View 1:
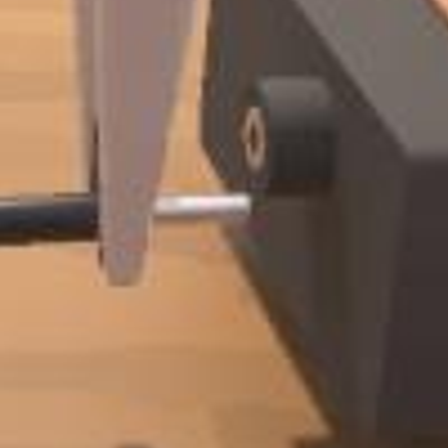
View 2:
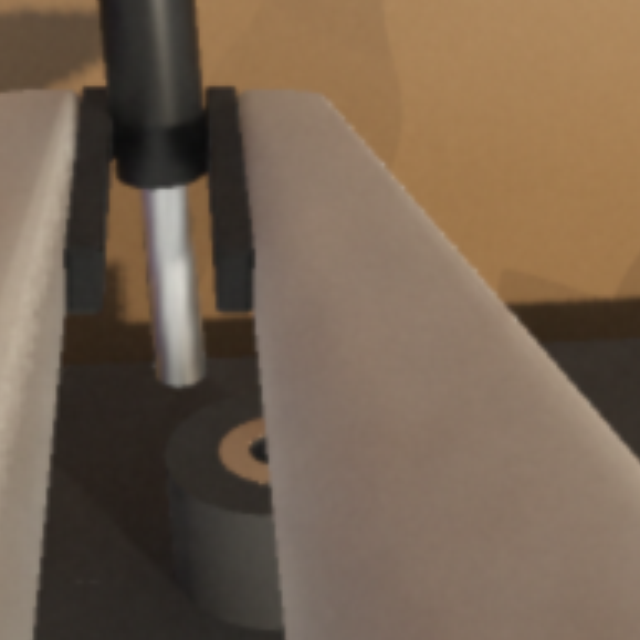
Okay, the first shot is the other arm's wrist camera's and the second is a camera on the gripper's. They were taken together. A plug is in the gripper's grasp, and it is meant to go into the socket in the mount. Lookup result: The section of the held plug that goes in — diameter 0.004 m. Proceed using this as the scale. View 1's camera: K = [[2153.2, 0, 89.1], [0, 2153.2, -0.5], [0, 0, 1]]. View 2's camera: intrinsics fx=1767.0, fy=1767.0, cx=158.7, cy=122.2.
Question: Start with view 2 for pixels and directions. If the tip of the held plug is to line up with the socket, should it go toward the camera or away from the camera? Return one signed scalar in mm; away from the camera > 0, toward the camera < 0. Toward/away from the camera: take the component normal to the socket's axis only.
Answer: -7.6

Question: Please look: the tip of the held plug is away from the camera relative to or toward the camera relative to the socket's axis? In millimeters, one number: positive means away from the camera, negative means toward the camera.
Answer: +7.6

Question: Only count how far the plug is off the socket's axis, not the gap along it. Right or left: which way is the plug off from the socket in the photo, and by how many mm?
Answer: Left, 7.2 mm

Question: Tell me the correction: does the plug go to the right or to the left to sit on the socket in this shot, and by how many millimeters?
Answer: To the right, 7.2 millimeters

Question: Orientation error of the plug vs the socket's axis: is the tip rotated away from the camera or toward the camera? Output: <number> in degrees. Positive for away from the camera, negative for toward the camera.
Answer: 0
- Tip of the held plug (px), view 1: [249, 208]
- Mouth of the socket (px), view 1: [254, 139]
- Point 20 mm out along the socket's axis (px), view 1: [121, 145]
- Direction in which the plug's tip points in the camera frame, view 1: [0.97, -0.03, 0.23]
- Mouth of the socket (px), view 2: [280, 448]
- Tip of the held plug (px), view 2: [181, 379]
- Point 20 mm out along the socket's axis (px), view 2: [266, 206]
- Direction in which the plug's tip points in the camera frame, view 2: [0.09, 0.92, 0.38]
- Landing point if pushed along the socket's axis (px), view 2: [183, 402]
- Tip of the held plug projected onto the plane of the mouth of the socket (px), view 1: [264, 207]
